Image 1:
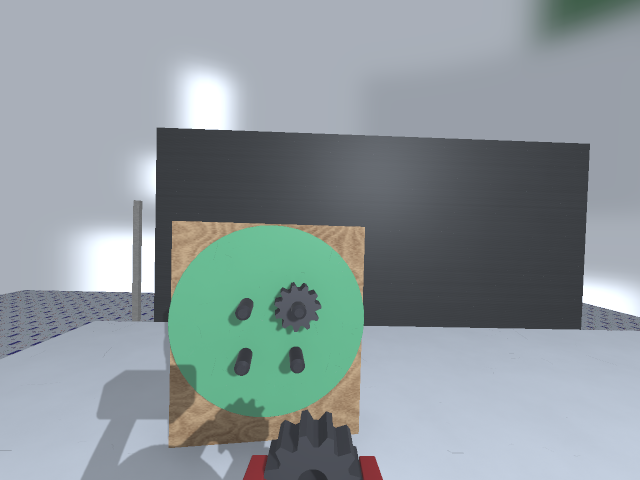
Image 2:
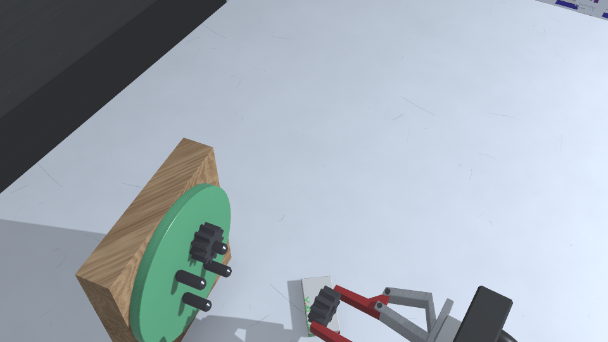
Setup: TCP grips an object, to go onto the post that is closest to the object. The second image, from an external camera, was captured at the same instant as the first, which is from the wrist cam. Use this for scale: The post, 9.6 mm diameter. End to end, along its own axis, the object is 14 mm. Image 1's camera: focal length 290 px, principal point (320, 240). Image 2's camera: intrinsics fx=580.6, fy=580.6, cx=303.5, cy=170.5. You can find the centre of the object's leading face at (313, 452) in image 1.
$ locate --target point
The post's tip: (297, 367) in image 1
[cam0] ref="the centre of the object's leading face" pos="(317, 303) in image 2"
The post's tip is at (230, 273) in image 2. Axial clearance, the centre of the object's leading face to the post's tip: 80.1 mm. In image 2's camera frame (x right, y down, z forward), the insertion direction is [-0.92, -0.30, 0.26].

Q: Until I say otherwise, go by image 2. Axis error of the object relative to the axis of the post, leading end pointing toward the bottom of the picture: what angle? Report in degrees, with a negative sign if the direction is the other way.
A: -7
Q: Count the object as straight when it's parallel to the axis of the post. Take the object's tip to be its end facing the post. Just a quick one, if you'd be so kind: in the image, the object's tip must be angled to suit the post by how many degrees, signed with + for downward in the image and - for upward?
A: +7°
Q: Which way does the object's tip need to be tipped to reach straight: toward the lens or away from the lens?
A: Toward the lens, by 4°.
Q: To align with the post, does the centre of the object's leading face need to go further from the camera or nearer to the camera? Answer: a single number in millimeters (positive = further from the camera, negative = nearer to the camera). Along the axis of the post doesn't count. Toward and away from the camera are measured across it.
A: 6
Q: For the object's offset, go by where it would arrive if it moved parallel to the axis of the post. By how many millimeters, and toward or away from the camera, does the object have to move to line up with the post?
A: 6 mm away from the camera.
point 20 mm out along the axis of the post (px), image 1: (300, 383)
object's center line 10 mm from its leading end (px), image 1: (312, 475)
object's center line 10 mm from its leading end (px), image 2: (328, 309)
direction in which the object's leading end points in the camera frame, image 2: [-0.86, -0.39, 0.34]
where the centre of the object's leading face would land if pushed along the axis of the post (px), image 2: (229, 269)
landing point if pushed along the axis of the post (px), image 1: (298, 357)
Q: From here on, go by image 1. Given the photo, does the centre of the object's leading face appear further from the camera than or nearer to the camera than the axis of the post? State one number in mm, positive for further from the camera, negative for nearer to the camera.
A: -6
